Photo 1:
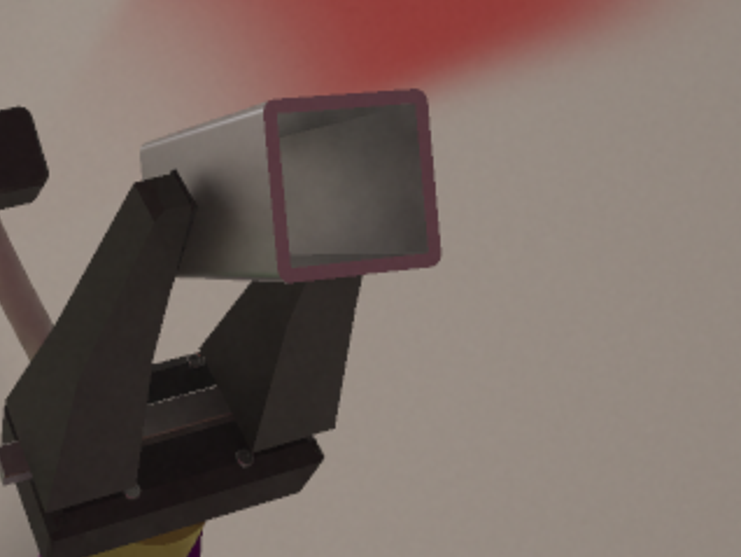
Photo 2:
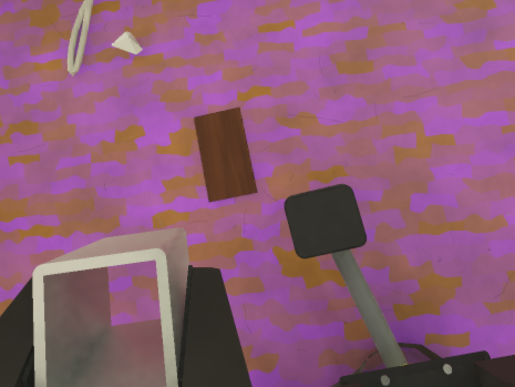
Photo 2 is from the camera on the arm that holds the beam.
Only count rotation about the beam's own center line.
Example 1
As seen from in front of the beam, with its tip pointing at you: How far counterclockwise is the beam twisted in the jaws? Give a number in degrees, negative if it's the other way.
-8

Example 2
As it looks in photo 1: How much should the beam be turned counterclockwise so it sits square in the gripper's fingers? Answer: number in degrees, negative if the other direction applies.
+8

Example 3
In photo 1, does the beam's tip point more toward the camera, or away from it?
Toward
